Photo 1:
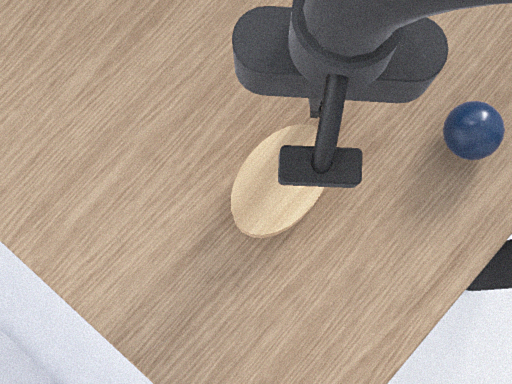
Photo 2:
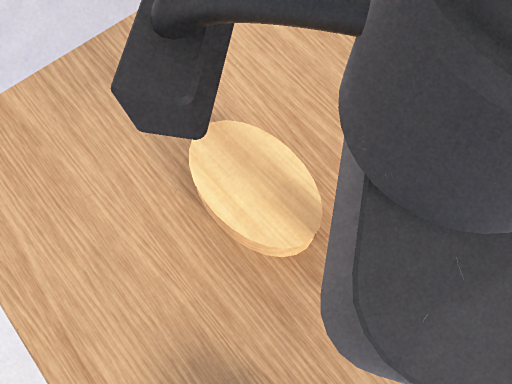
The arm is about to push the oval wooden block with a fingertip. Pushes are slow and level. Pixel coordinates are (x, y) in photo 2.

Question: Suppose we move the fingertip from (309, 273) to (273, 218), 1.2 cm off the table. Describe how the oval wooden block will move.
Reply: It slides along with almost no turn.
